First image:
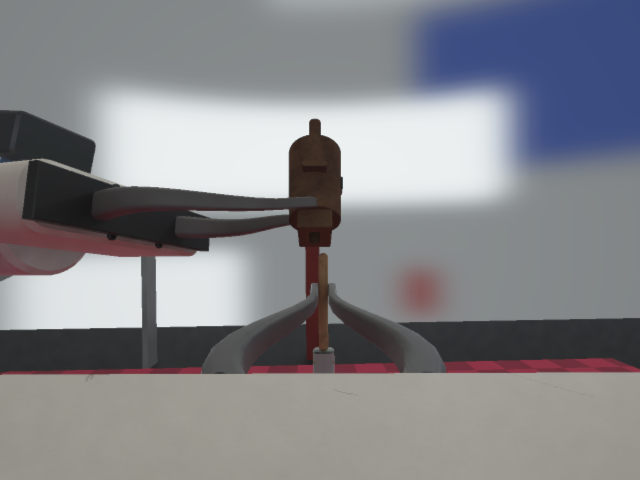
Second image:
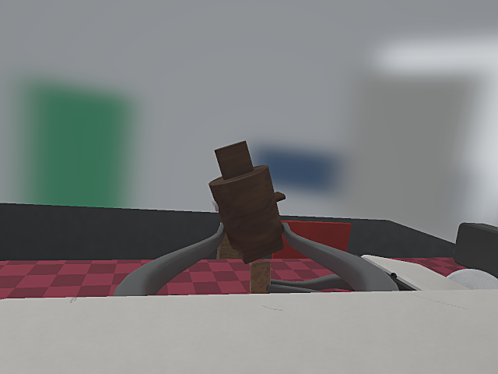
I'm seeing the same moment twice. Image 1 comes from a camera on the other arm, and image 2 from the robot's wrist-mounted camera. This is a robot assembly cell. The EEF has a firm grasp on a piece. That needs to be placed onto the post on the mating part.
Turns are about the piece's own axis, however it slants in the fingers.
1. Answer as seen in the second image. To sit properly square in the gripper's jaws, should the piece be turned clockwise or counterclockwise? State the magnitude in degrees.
18 degrees clockwise

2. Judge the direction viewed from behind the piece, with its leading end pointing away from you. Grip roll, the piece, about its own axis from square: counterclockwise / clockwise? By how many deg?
18 degrees counterclockwise

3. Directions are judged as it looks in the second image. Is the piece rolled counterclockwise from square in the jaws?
yes

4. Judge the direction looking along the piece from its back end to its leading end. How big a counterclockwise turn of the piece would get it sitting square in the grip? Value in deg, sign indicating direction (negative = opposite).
-18
